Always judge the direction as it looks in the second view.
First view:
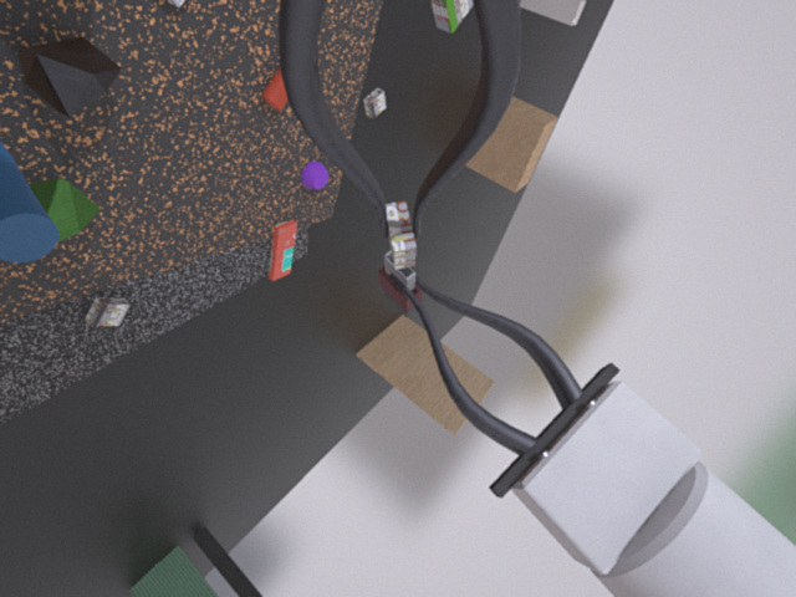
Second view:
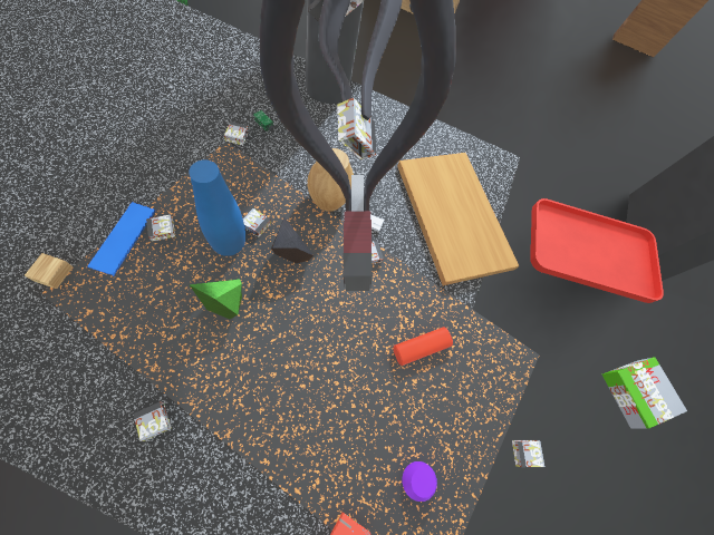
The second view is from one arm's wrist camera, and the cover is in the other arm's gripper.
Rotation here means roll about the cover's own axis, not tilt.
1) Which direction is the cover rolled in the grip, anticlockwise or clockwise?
clockwise
